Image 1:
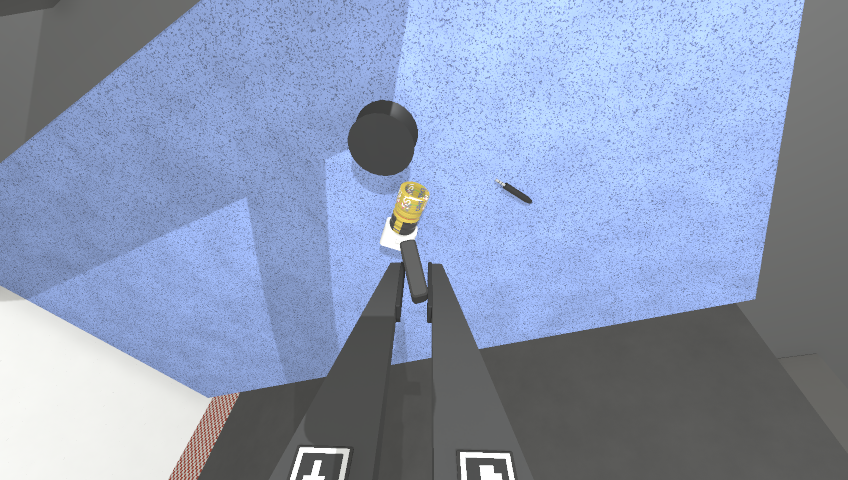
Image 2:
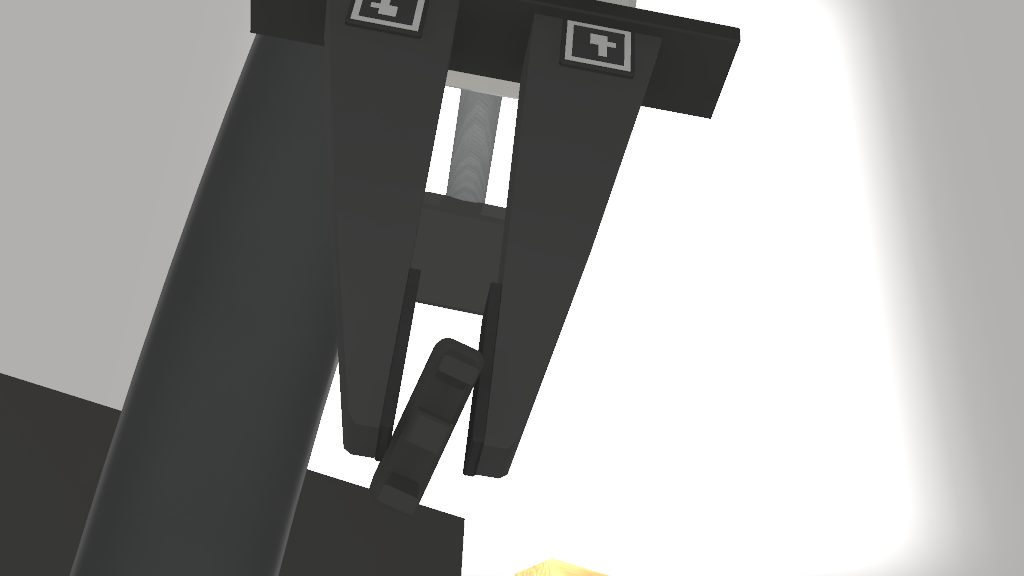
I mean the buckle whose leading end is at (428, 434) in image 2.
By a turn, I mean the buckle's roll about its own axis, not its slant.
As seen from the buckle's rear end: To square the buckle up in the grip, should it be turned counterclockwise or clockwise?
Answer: Clockwise
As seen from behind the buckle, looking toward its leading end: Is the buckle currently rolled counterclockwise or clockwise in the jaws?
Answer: Counterclockwise
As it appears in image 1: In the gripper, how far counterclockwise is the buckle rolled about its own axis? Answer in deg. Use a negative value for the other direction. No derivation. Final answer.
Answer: +15
